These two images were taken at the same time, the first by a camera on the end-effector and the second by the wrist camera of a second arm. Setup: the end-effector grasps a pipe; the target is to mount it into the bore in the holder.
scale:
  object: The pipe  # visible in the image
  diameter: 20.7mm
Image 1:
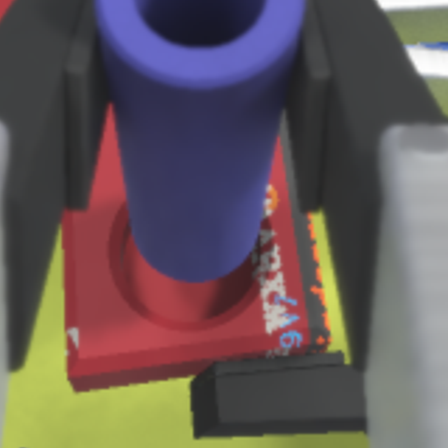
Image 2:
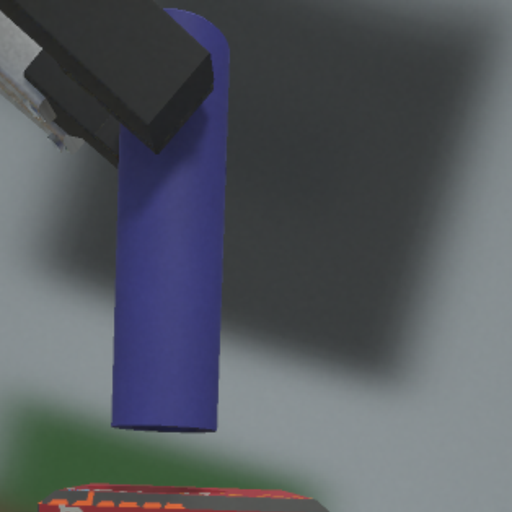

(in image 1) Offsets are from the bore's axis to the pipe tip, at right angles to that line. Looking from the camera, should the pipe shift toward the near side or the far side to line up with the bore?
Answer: Near side
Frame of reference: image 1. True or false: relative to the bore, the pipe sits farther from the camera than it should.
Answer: True
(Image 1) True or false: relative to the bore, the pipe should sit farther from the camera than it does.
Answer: False
